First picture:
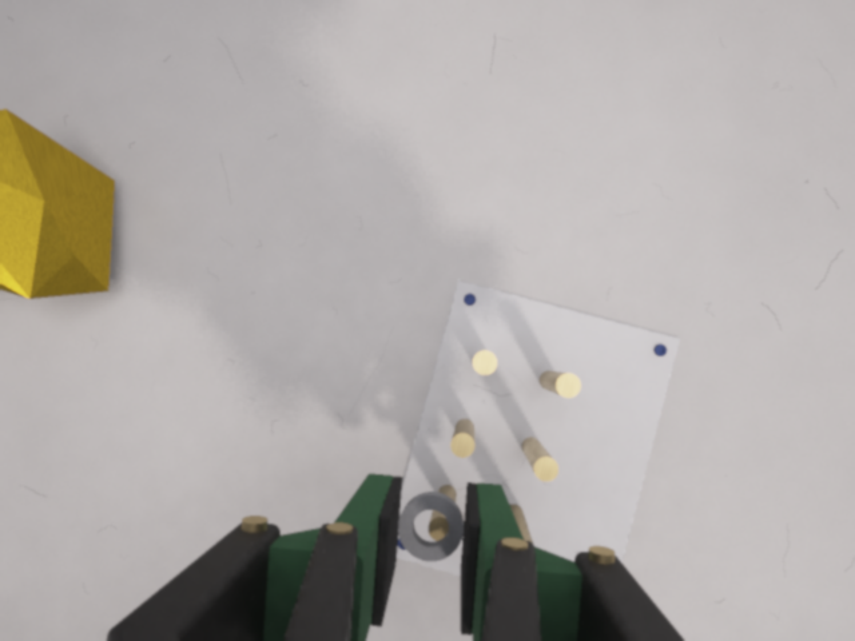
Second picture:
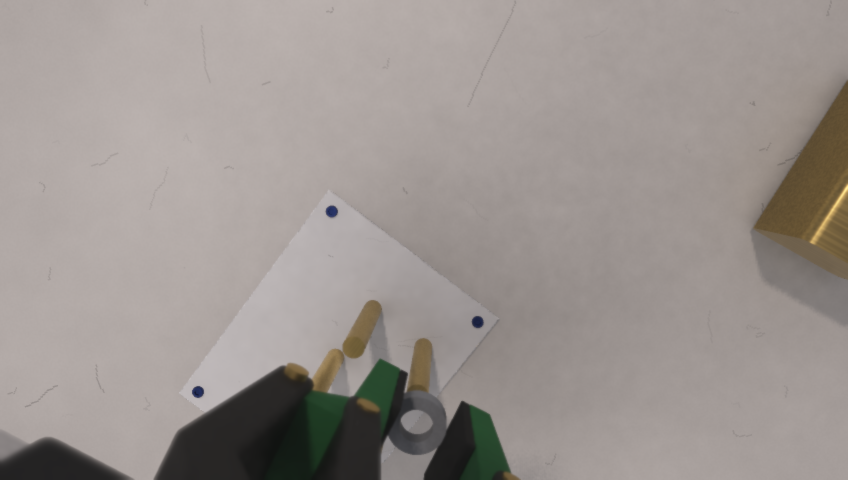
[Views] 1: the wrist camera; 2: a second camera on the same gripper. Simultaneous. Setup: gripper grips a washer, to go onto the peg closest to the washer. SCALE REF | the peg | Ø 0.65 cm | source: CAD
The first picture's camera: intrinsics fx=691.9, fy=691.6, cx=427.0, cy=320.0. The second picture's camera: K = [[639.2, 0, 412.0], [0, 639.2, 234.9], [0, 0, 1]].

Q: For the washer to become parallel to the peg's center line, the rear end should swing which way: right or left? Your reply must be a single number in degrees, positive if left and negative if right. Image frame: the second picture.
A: 0

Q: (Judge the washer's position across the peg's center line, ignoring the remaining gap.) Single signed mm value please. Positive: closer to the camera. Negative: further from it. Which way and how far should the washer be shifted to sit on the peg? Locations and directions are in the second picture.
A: 4

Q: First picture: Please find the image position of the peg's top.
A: (440, 529)

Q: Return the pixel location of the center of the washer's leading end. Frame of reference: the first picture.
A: (432, 523)

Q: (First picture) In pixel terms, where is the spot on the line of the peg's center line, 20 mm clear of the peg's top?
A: (435, 549)

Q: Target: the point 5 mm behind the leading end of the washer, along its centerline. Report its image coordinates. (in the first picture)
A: (430, 528)

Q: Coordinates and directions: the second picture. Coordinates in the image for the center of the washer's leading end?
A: (417, 418)

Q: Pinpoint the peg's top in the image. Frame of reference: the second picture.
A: (417, 395)

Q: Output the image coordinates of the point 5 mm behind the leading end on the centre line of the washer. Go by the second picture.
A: (416, 425)

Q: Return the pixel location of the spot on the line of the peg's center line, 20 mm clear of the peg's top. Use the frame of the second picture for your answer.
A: (413, 424)

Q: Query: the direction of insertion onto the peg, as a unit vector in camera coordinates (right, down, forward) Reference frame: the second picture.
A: [0.05, -0.12, 0.99]

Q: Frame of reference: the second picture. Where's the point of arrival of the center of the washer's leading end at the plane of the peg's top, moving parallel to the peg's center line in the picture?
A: (418, 407)

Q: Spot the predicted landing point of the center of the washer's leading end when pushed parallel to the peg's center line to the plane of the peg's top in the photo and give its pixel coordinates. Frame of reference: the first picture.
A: (433, 516)
